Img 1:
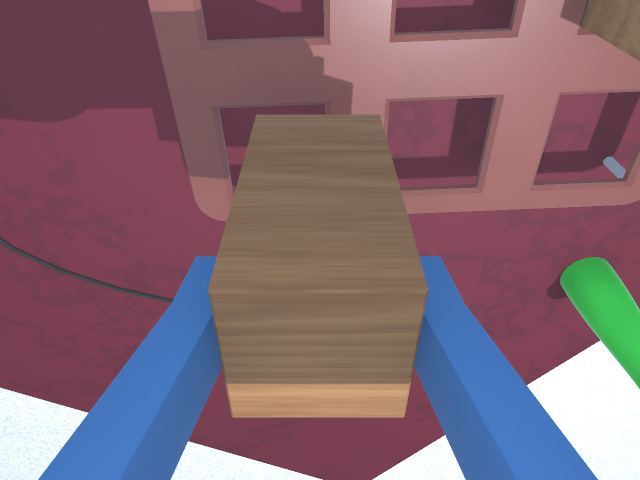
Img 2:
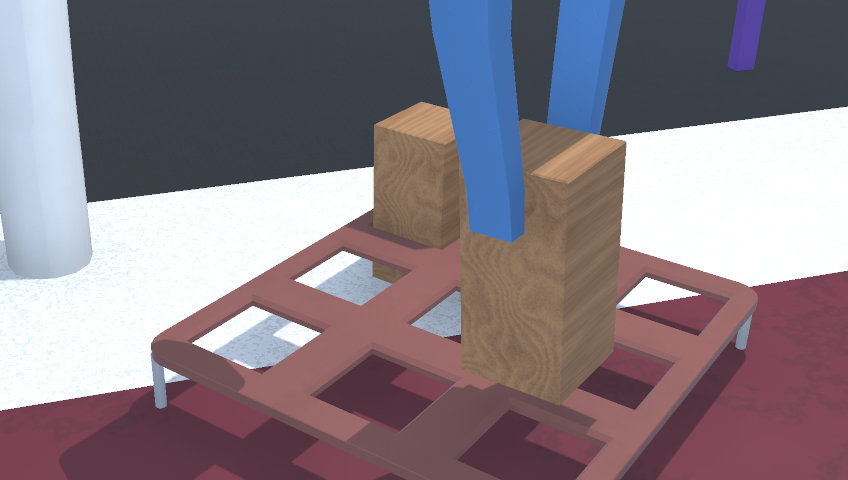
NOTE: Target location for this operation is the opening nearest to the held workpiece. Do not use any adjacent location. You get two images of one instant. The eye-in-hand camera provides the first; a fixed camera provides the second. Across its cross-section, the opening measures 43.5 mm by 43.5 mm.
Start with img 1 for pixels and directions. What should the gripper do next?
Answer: Swing the held workpiece's rear end 3° away from the viewer, pivoting on its leading end. Move the held workpiece 17 mm to the left and 10 mm away from the viewer. Then guide it straight in.
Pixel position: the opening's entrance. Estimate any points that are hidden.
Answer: x=276, y=156
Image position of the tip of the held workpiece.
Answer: x=318, y=168
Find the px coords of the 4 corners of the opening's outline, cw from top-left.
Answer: x=217, y=110, x=326, y=106, x=327, y=196, x=232, y=200
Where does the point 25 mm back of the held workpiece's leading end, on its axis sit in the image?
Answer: x=318, y=204
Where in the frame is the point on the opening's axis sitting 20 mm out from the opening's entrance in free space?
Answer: x=274, y=181
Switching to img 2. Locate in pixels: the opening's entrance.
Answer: x=531, y=446
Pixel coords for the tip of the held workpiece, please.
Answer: x=538, y=361
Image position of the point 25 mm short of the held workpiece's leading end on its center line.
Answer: x=539, y=305
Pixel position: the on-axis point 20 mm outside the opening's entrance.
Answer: x=535, y=403
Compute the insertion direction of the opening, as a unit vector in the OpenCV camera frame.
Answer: [-0.03, 0.89, 0.46]
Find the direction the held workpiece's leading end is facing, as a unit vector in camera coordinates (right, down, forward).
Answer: [0.03, 0.89, 0.46]
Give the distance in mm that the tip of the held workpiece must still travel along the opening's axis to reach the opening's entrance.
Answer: 26 mm
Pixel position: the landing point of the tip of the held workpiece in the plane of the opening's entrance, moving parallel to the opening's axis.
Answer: x=533, y=416
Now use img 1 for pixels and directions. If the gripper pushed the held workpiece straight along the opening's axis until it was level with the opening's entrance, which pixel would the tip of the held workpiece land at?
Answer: x=316, y=136
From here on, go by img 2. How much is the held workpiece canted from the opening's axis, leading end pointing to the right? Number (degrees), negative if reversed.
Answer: 3
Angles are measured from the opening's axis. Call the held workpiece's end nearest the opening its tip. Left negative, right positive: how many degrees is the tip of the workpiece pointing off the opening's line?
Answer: 3°
